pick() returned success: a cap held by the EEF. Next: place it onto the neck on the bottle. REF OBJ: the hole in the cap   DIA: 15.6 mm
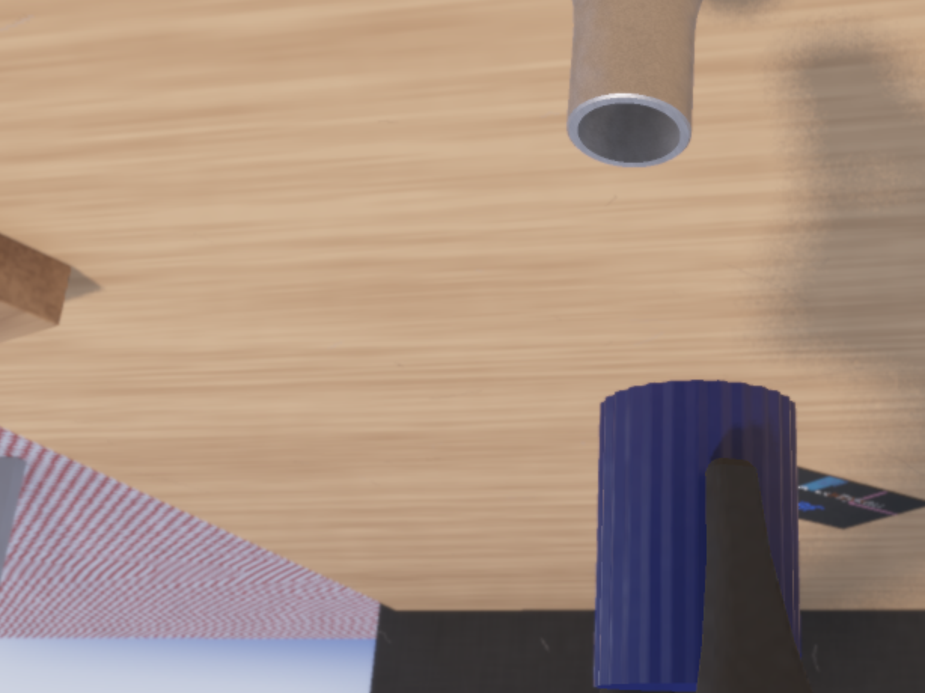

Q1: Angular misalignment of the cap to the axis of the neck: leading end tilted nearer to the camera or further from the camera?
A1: nearer
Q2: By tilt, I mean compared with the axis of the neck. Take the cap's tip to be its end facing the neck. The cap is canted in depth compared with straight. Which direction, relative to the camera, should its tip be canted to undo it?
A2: Away from the camera
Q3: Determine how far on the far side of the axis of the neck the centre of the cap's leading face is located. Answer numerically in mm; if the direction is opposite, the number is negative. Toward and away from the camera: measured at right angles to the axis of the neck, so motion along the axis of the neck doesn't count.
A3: -6.2
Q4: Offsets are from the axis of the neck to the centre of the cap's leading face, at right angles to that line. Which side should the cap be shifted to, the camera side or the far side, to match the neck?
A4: The far side, 6.2 mm.
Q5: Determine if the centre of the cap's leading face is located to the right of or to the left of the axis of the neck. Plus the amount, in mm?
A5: 8.7 mm right
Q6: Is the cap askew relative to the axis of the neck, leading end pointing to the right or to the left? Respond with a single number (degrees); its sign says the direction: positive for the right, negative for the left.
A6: -1.7
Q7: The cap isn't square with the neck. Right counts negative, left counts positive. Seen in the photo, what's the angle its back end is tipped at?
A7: -1.7°
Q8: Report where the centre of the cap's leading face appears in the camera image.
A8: [697, 409]
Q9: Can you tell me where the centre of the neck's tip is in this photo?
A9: [628, 134]
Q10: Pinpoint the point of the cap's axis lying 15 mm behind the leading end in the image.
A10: [697, 554]
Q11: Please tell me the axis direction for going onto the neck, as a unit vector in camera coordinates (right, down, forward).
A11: [0.03, -0.95, 0.31]
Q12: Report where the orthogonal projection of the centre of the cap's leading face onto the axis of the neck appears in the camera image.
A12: [613, 425]
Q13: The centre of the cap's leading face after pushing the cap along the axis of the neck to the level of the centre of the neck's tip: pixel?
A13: [706, 105]
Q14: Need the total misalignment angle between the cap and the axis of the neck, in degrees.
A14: 4.8
